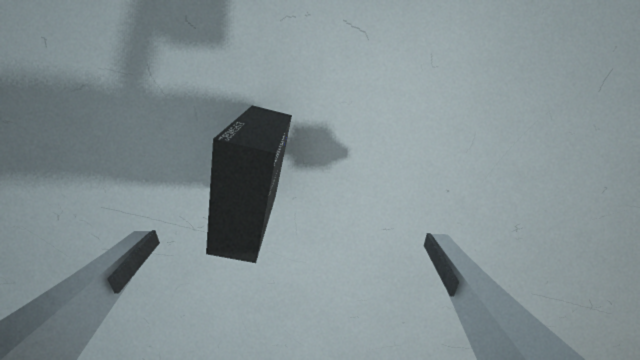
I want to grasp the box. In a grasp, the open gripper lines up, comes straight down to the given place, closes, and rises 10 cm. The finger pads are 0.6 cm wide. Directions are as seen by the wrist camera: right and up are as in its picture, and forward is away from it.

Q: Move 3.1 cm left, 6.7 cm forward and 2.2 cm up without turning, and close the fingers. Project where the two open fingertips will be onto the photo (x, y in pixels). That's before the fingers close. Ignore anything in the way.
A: [175, 179] and [334, 181]

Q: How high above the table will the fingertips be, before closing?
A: 1.1 cm

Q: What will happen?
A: It's held firmly, and lifts cleanly.
